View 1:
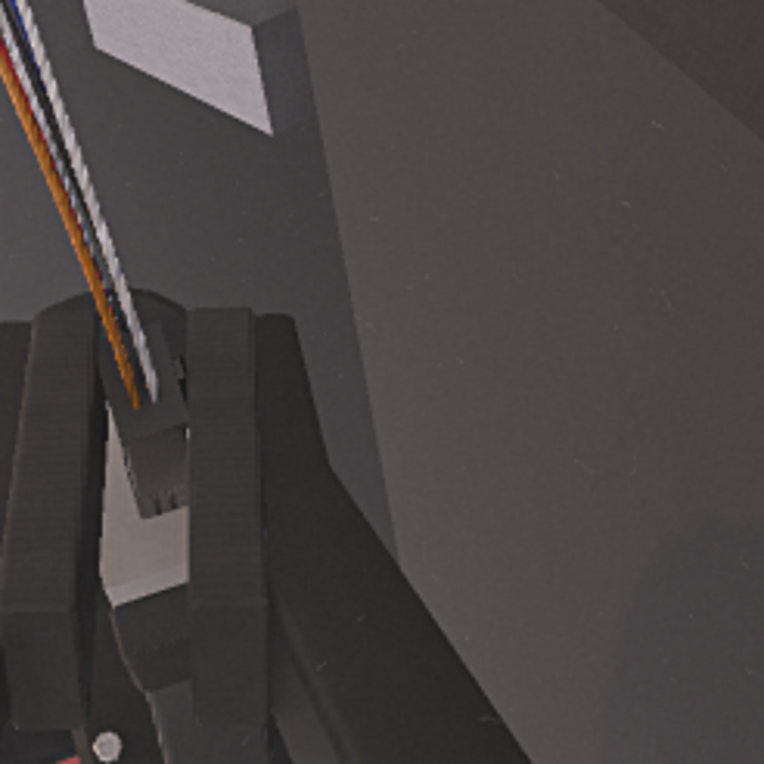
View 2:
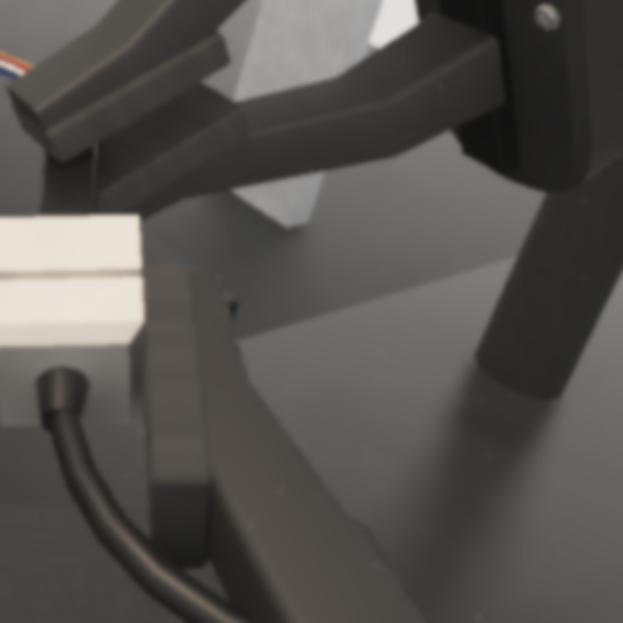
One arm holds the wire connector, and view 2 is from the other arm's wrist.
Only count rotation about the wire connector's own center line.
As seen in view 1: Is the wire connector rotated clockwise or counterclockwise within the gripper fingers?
counterclockwise

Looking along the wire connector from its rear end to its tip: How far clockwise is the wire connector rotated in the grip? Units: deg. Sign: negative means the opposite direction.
-16

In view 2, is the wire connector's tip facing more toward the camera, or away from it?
toward

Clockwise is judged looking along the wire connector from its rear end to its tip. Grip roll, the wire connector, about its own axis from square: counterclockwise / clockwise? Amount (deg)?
counterclockwise, 16 deg

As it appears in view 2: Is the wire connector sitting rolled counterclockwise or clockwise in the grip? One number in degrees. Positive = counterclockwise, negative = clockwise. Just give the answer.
-16
